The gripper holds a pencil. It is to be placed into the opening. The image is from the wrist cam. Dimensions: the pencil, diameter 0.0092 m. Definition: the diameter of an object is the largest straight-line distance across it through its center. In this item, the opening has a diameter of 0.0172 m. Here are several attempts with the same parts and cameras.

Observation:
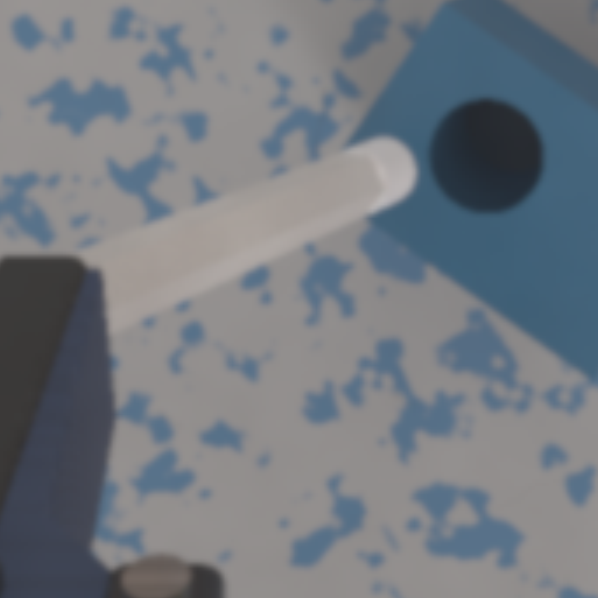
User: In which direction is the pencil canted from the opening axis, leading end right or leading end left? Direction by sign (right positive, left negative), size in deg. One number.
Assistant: 13

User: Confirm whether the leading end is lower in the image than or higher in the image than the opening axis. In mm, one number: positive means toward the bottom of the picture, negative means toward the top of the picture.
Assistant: 0.3

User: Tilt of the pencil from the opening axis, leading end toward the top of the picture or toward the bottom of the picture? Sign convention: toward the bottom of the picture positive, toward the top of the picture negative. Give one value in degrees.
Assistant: -1

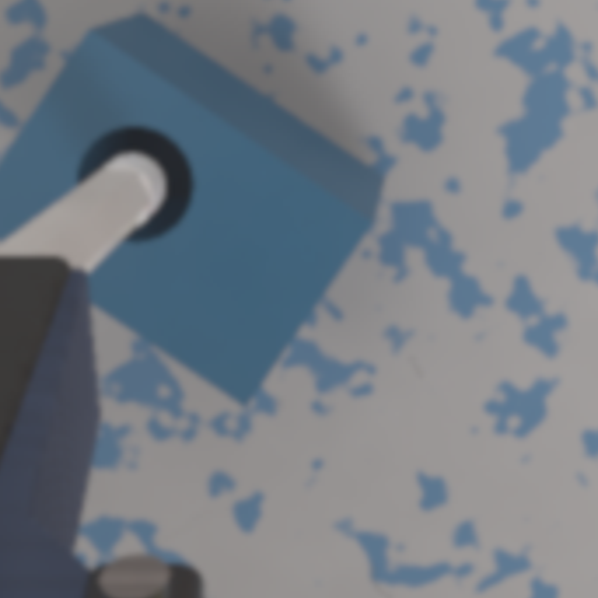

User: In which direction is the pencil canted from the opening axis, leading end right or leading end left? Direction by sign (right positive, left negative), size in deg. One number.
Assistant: 0

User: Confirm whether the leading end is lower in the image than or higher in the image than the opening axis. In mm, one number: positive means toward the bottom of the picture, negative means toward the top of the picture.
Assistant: 0.0

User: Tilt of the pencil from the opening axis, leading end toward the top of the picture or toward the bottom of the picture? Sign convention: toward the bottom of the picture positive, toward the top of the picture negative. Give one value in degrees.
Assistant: 0

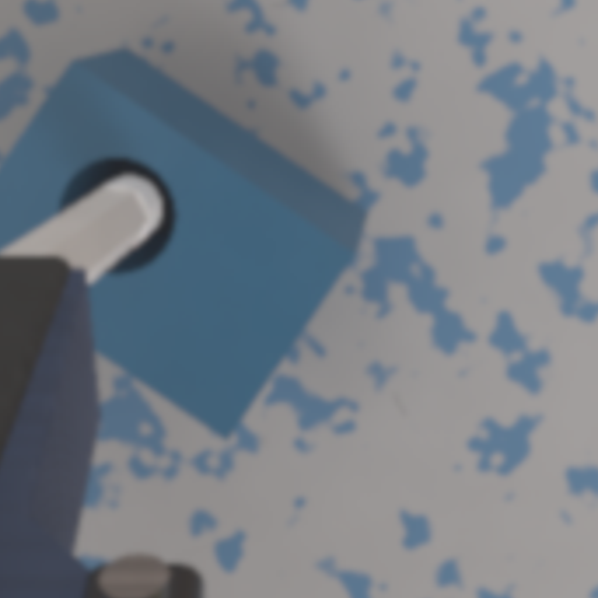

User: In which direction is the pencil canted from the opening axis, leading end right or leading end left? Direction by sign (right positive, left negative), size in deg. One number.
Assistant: 0

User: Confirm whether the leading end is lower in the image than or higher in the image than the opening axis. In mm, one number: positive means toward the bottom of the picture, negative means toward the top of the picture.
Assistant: -1.3

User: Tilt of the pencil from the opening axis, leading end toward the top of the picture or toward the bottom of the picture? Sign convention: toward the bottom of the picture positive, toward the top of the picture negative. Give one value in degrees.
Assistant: 0

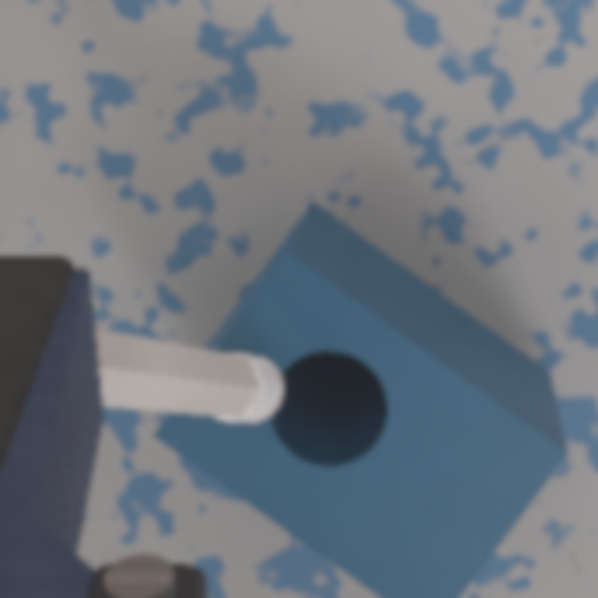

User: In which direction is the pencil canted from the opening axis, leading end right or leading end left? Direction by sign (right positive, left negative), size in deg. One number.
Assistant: 15

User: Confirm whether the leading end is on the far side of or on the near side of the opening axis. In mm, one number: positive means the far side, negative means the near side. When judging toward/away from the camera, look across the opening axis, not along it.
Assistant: -0.1

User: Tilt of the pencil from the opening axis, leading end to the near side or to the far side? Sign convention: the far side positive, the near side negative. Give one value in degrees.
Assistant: 14

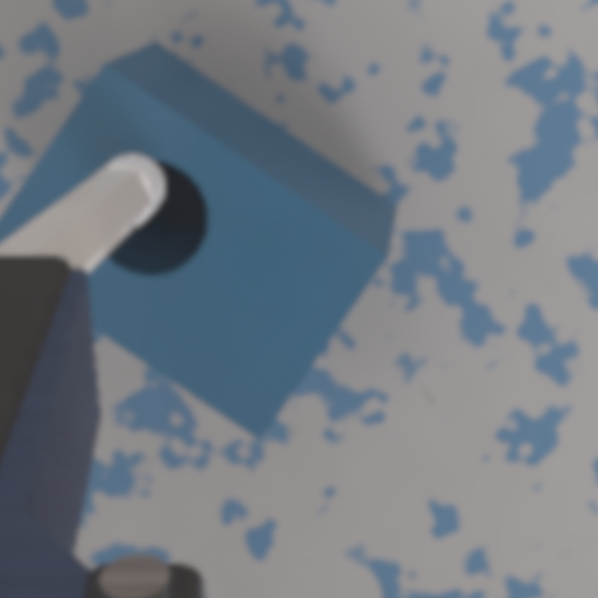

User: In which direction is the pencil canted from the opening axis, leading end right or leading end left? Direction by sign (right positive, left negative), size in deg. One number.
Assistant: 0

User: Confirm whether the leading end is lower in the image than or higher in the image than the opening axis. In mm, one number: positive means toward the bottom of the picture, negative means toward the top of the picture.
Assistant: -5.1

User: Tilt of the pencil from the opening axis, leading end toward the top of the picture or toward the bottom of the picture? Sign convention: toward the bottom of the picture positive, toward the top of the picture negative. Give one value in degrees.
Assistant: 0

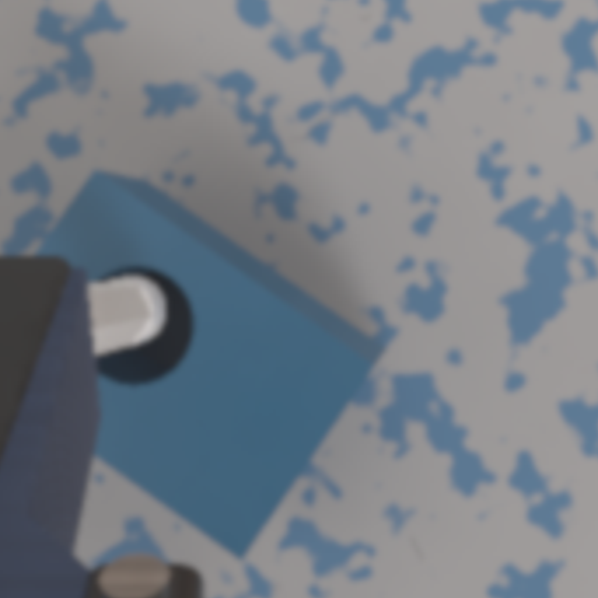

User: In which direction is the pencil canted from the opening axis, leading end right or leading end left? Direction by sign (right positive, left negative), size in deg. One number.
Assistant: 0

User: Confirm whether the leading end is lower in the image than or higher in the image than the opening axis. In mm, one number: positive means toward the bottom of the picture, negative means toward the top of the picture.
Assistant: -2.3

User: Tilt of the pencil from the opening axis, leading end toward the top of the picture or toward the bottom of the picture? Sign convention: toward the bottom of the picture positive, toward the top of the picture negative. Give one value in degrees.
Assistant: 0
